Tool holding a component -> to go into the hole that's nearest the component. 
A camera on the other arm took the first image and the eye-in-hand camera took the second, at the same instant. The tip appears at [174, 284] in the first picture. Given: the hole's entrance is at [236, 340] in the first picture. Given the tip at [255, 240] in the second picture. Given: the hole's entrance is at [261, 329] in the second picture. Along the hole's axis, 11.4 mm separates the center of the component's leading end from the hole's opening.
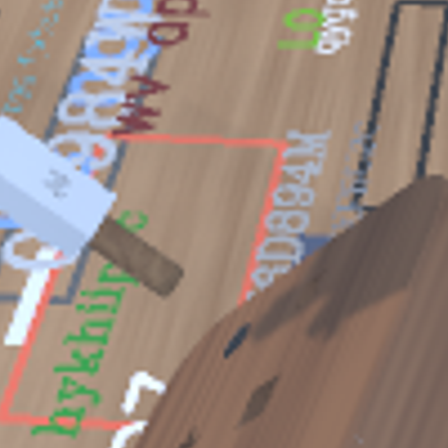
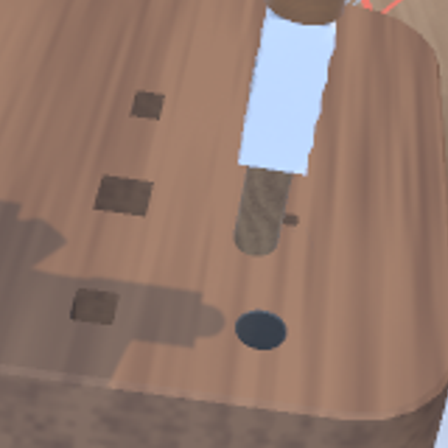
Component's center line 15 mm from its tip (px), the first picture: [74, 214]
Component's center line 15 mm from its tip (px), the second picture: [279, 122]
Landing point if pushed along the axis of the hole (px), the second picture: [239, 326]
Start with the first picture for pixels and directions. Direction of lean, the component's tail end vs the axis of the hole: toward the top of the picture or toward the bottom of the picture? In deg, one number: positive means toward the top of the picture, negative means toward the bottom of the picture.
0
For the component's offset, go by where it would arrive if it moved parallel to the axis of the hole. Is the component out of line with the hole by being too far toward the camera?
Yes
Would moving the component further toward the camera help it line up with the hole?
No
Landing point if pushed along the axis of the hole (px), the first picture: [245, 334]
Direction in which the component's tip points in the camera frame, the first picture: [0.74, 0.56, 0.37]
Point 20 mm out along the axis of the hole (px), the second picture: [291, 177]
